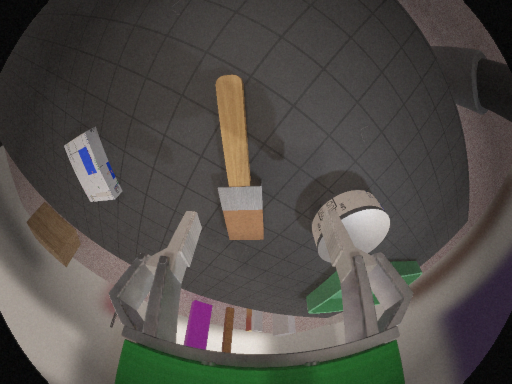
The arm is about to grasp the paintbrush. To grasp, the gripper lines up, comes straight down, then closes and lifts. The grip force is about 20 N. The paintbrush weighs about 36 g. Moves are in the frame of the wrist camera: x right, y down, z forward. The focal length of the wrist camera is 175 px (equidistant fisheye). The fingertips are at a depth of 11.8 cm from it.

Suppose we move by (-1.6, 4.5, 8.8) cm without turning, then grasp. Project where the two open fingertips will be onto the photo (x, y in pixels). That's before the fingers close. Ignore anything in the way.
(211, 243) and (281, 244)

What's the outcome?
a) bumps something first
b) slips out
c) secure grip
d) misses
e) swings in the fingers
d

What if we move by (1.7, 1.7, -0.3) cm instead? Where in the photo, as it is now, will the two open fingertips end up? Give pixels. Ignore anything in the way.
(222, 245) and (343, 241)

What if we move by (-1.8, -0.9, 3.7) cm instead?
(193, 203) and (288, 203)

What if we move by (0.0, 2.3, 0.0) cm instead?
(201, 250) and (320, 250)

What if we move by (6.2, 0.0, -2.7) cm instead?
(296, 228) and (409, 219)

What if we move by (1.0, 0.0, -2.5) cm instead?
(201, 227) and (351, 224)

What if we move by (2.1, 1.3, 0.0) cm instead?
(228, 239) and (346, 235)

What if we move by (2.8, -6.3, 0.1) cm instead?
(238, 131) and (351, 136)
